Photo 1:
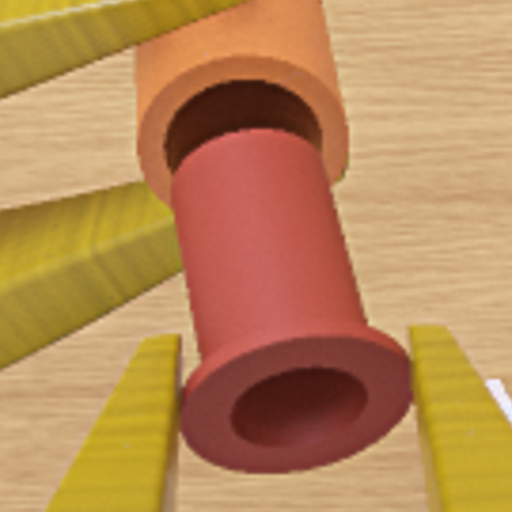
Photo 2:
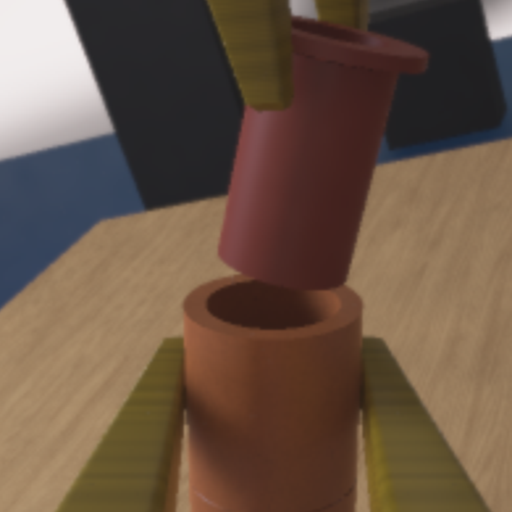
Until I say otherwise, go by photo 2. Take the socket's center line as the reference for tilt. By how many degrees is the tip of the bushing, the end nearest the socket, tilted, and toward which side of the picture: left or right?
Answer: 12° to the left
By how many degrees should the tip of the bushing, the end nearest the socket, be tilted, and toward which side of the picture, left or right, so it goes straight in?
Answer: 12° to the right
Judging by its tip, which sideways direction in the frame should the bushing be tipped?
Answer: Right
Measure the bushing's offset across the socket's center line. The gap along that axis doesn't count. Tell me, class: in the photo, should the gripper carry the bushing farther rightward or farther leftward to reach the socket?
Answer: It should carry it farther leftward.
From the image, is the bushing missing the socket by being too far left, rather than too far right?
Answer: No
